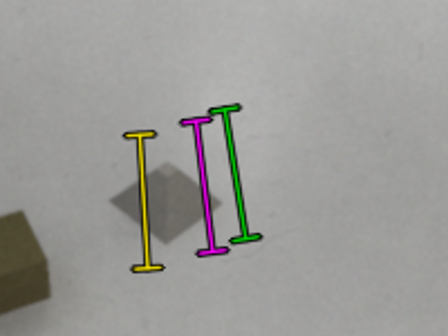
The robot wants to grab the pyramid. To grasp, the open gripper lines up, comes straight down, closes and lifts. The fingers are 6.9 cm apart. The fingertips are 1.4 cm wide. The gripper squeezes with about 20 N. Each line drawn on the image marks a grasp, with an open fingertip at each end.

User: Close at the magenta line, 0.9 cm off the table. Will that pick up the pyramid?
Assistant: No
